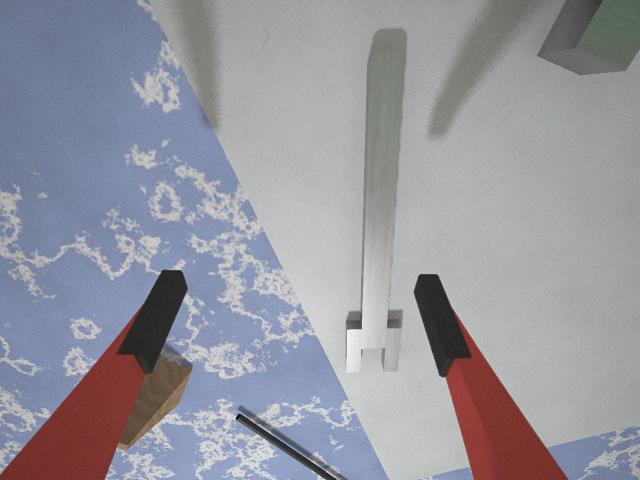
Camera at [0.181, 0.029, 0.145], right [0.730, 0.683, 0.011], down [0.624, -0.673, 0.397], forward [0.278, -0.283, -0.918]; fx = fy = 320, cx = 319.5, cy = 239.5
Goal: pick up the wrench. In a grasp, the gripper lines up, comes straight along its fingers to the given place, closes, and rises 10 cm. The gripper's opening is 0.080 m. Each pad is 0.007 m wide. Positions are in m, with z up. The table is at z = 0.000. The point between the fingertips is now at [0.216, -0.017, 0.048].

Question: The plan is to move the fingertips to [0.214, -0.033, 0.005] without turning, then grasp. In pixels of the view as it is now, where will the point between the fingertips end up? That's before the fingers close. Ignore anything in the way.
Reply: [278, 253]

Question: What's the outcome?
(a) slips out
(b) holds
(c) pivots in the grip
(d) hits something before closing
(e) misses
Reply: d

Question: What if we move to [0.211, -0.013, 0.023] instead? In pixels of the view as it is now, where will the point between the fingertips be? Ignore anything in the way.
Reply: [299, 235]

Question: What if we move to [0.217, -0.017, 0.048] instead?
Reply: [302, 281]

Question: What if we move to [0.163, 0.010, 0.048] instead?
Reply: [221, 107]

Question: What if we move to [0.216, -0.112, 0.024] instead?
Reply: [176, 377]

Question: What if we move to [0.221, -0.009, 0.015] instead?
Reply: [323, 237]

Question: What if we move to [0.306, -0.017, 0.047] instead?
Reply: [456, 401]
